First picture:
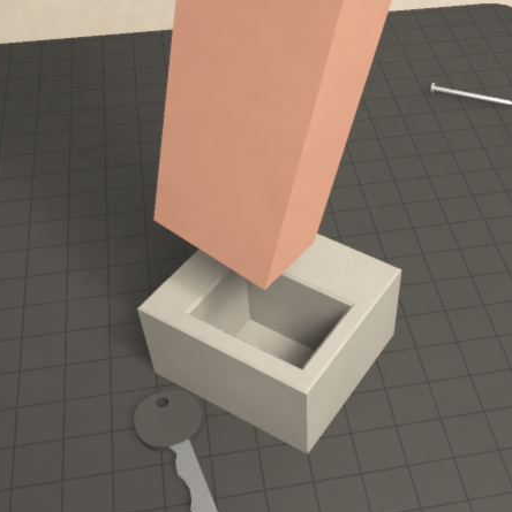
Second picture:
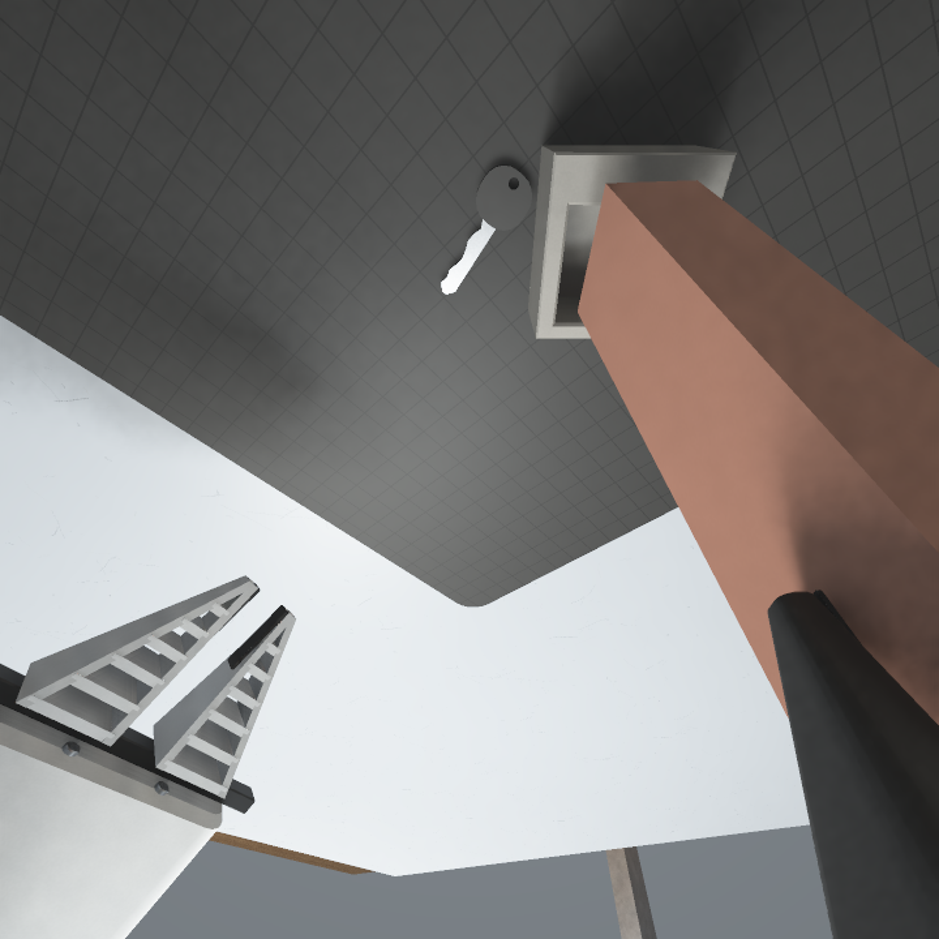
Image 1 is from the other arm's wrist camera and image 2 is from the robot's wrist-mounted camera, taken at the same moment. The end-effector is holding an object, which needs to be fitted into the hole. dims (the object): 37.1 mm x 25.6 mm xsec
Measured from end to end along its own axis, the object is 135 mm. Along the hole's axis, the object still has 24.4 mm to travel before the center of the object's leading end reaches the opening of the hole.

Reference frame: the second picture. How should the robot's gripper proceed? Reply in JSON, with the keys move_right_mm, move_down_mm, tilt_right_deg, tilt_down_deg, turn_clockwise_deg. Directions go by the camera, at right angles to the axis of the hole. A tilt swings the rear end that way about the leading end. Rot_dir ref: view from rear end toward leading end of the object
{"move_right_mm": -1.4, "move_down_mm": 11.2, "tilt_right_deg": -8, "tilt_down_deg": -11, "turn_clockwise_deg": 0}
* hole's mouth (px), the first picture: (270, 307)
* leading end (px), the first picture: (235, 231)
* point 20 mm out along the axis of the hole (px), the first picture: (267, 260)
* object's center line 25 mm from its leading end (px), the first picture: (250, 161)
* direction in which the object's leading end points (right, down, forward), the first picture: [-0.25, 0.62, 0.74]
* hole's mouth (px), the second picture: (601, 269)
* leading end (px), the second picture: (631, 252)
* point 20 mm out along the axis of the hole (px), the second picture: (615, 287)
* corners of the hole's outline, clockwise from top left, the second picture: (570, 205), (655, 205), (628, 324), (555, 323)
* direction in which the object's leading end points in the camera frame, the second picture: [-0.13, -0.77, 0.63]
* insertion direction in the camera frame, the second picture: [0.01, -0.63, 0.77]
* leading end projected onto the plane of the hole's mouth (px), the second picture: (611, 234)
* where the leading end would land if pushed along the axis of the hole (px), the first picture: (242, 290)
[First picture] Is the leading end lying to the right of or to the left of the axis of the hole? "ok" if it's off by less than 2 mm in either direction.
left
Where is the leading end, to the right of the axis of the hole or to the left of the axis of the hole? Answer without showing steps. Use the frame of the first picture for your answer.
left
